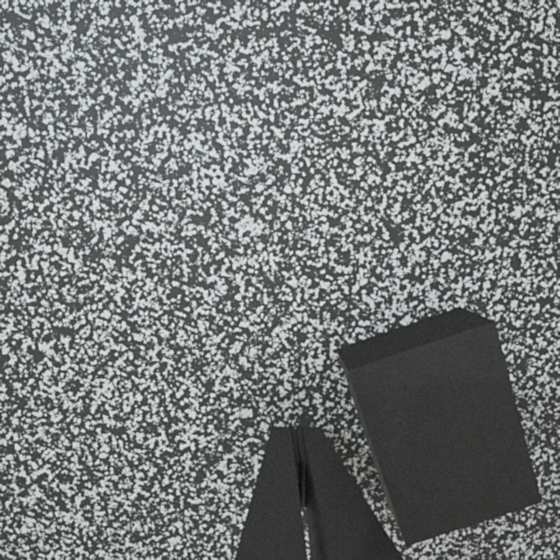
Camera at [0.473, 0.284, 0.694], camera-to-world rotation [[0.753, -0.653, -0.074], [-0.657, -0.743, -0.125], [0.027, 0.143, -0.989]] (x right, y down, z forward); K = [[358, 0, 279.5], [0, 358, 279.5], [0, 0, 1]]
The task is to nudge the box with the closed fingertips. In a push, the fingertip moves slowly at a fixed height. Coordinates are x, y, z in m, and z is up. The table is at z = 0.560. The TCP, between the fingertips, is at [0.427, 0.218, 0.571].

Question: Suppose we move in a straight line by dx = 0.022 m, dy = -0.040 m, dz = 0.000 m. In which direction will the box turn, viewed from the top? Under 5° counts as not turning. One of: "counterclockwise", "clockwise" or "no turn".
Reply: counterclockwise

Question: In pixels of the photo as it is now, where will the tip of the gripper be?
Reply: [407, 481]

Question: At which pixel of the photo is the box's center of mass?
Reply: [434, 422]

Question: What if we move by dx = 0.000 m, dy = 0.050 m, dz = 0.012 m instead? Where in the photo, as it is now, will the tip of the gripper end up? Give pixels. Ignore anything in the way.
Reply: [196, 360]

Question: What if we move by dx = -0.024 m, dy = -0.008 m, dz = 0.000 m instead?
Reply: [260, 496]

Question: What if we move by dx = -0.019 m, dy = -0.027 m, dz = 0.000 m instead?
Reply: [304, 523]

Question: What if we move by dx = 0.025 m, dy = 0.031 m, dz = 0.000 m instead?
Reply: [290, 340]
